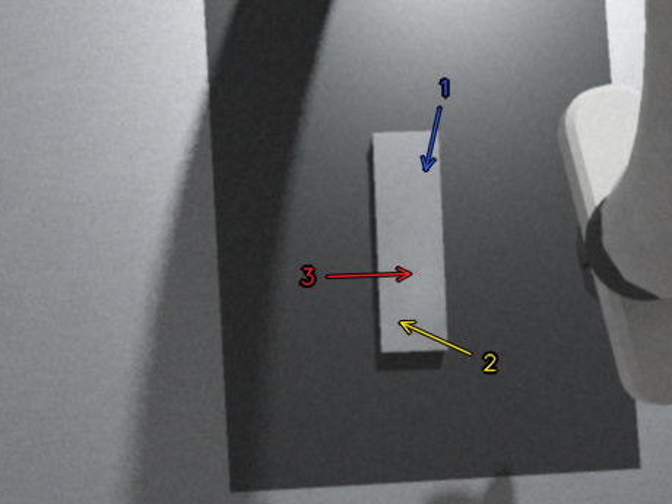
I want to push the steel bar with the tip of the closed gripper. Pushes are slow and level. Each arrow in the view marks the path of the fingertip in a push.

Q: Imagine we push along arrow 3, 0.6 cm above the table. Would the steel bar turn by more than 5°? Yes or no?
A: Yes
